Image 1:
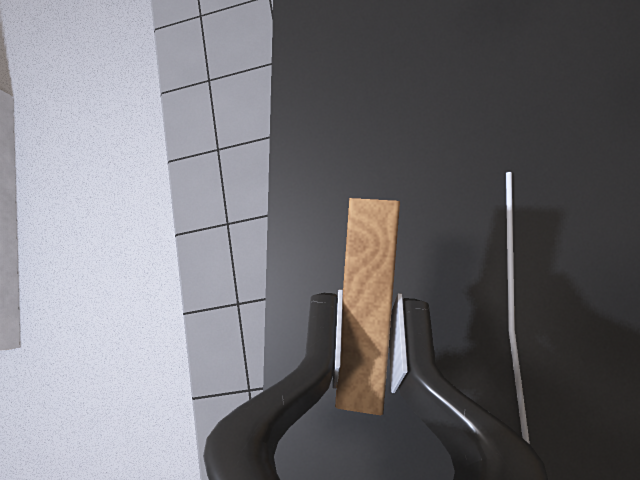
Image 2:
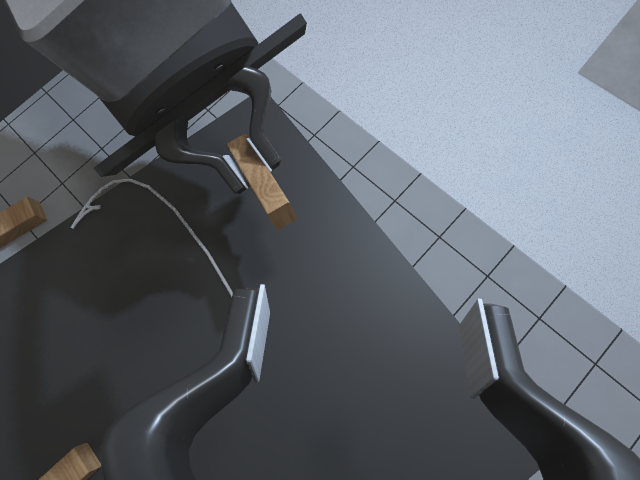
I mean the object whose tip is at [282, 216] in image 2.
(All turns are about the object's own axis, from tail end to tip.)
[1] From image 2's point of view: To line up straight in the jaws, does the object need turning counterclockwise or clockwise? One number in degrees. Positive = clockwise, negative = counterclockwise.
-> -9

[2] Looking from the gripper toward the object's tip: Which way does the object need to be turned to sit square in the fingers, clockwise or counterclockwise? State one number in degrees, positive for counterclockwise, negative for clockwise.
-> -9

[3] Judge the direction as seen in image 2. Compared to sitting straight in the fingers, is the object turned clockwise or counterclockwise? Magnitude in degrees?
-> Clockwise, 9°

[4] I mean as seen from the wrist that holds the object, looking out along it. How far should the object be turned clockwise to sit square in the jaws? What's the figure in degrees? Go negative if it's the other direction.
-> 9
